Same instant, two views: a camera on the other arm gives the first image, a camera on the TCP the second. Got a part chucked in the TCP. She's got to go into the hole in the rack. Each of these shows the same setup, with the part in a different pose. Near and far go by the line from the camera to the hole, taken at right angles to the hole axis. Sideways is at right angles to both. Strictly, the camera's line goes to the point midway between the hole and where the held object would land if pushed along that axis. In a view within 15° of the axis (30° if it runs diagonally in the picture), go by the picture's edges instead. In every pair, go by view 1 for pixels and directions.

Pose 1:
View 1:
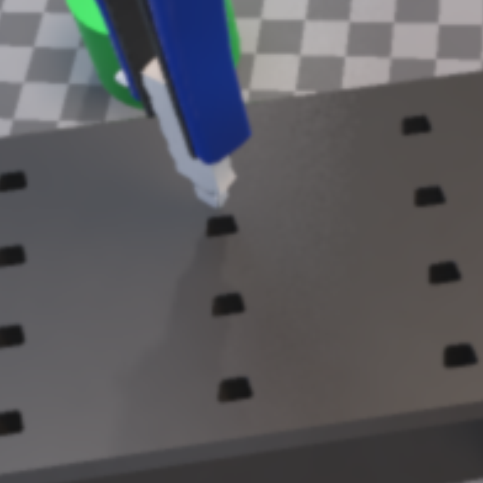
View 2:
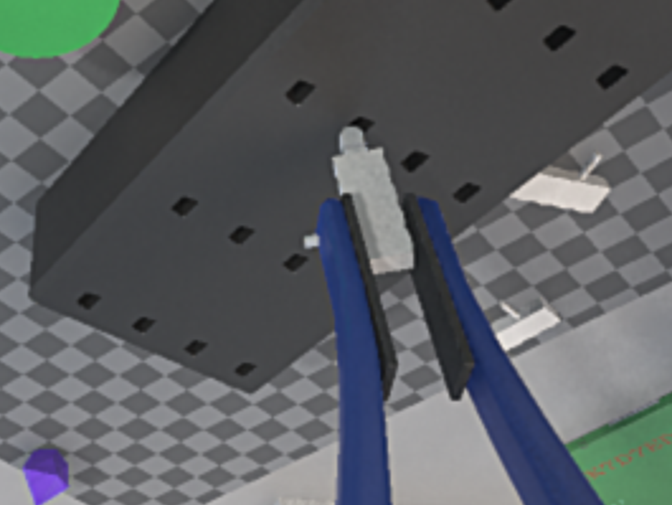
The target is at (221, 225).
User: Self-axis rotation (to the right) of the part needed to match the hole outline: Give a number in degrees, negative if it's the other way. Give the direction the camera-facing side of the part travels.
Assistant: 41

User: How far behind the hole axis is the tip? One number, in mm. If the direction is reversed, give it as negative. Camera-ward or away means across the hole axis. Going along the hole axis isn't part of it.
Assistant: 2.6
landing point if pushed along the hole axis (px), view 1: (219, 211)

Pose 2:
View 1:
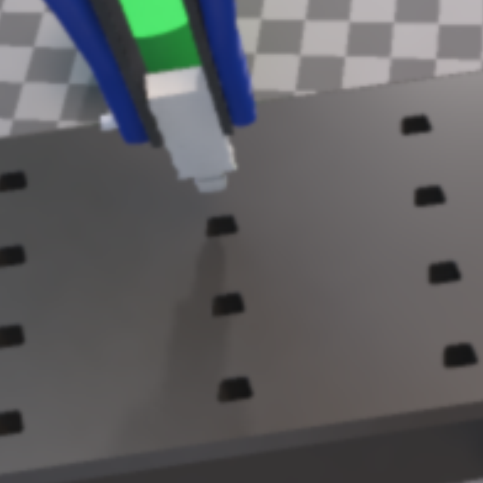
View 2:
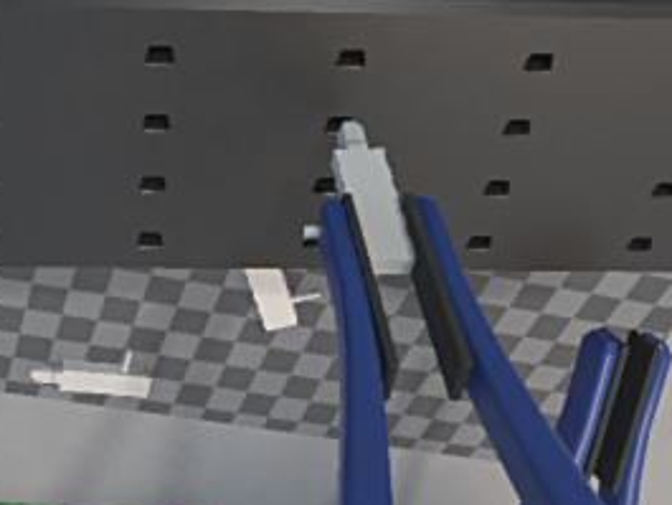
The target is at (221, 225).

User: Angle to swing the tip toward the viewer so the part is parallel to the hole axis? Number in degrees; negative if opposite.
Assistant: 8

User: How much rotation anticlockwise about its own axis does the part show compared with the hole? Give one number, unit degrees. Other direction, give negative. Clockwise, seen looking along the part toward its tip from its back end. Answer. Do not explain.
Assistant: 2

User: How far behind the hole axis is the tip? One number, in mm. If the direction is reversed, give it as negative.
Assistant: 3.7
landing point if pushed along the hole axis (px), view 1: (220, 204)

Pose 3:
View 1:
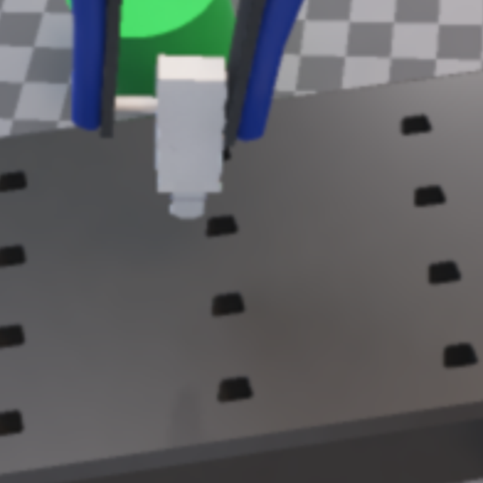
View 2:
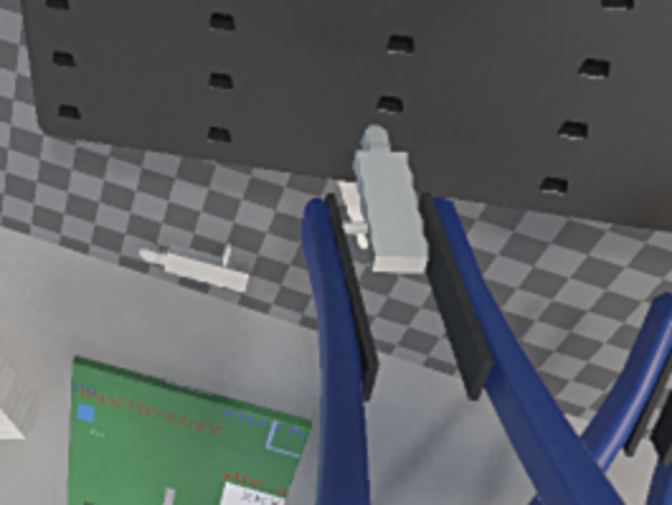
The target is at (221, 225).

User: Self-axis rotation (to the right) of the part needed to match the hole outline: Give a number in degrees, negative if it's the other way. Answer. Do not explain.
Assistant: 2

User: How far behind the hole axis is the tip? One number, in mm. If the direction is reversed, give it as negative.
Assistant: -6.6

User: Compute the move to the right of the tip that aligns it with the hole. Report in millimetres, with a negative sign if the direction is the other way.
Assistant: 4.0
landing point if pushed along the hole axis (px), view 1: (208, 268)

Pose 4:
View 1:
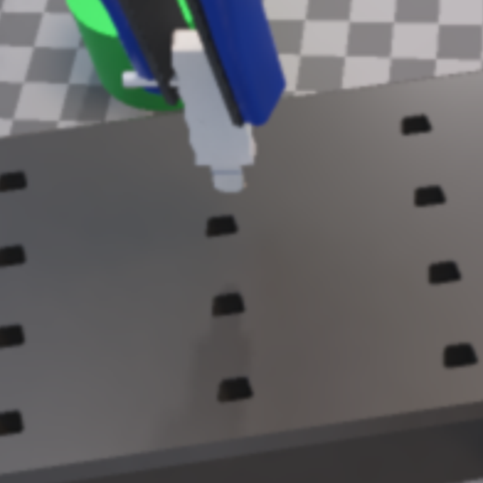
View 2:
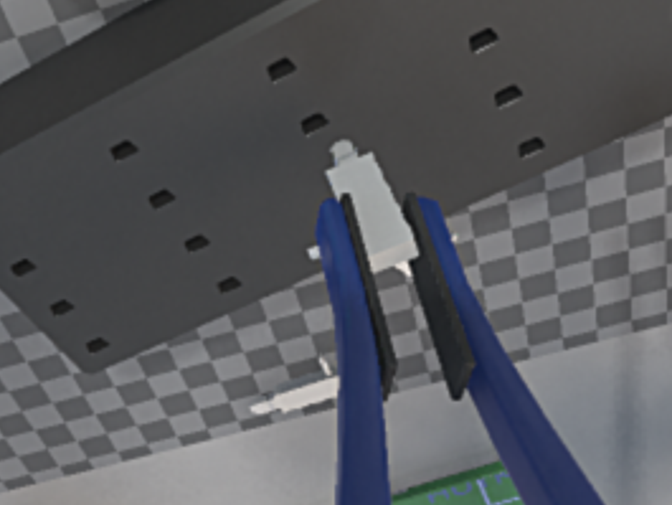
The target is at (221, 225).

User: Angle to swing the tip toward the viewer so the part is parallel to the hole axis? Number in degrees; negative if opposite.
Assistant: -2

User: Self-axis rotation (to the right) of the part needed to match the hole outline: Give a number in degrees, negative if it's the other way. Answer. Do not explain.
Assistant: 7

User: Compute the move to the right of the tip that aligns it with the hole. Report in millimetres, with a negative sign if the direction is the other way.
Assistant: -3.2
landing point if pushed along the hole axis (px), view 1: (241, 220)
